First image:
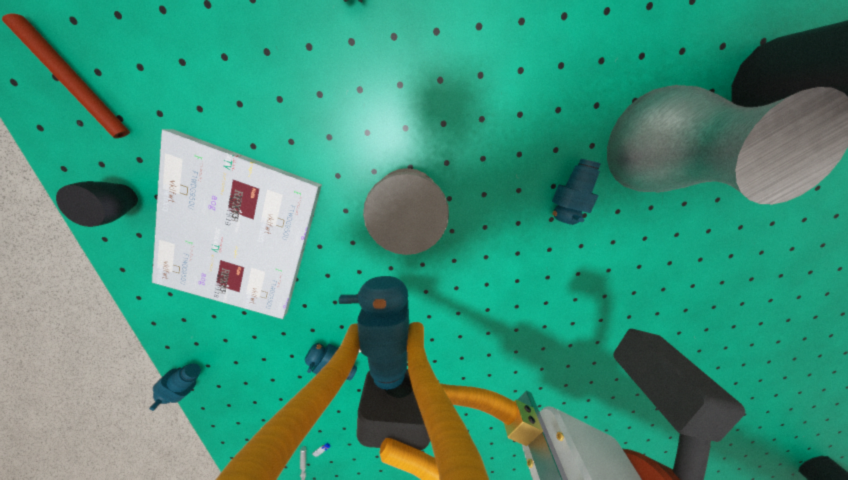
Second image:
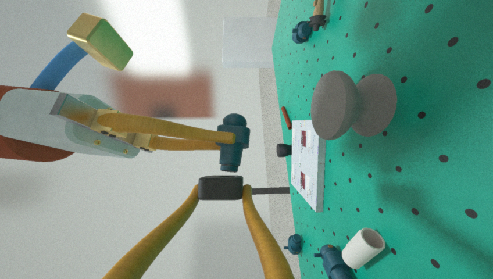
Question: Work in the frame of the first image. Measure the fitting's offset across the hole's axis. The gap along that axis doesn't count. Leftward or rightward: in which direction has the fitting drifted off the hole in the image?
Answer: Leftward
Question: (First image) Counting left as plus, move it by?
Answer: -5.4 mm
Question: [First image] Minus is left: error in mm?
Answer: -5.4 mm
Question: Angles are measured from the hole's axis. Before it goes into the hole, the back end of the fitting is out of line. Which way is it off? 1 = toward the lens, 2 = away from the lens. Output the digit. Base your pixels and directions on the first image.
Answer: 2
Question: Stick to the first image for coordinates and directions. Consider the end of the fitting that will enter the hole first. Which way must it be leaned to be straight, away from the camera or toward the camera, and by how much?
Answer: Away from the camera, 5.6°
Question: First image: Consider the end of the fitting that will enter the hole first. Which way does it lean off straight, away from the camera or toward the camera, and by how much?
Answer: Toward the camera, 5.6°
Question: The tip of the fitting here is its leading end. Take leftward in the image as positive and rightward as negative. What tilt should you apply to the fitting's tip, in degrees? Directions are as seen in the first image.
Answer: 8.2°
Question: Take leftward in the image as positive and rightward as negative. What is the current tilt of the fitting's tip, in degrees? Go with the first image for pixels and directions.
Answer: -8.2°
